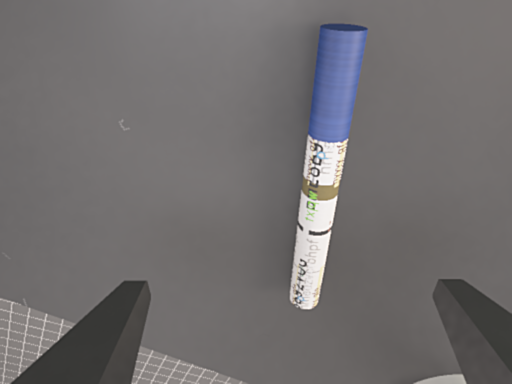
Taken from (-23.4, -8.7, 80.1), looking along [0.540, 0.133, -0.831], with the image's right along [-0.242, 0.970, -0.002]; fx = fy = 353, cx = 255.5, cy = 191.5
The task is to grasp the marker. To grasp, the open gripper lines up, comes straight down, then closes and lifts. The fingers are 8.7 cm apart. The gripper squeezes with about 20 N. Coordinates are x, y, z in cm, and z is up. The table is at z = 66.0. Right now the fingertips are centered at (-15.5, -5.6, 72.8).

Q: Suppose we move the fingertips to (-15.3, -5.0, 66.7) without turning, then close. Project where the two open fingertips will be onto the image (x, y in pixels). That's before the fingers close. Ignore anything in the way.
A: (196, 189) and (389, 188)

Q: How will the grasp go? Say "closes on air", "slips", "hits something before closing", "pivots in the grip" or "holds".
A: holds

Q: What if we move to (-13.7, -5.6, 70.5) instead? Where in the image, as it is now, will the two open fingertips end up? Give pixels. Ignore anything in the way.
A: (160, 274) and (386, 273)

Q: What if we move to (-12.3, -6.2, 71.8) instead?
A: (133, 322) and (365, 321)

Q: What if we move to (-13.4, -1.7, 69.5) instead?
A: (257, 276) and (461, 275)
